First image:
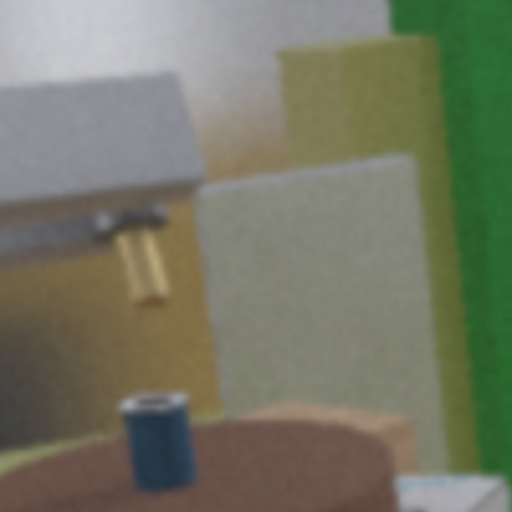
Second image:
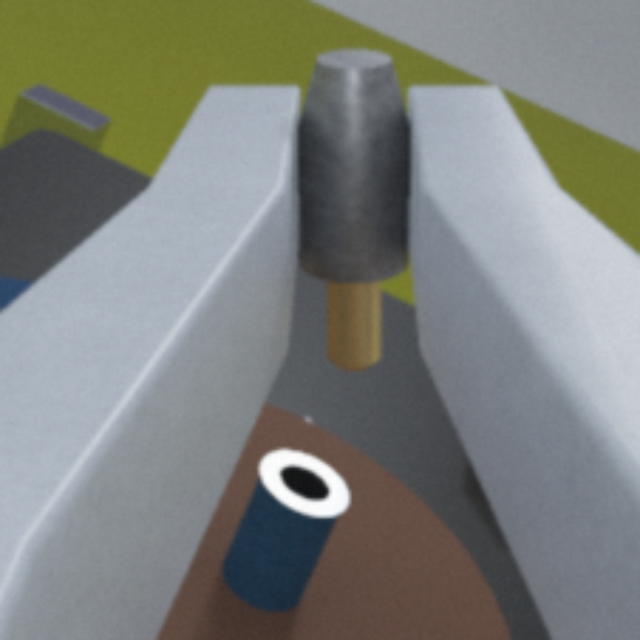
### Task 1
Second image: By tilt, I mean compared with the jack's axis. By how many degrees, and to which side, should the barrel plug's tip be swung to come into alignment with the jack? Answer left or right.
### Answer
21.9 degrees, left

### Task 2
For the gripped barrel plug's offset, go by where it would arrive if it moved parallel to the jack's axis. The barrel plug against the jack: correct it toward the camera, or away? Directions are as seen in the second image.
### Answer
toward the camera

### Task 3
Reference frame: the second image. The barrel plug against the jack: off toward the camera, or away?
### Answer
away
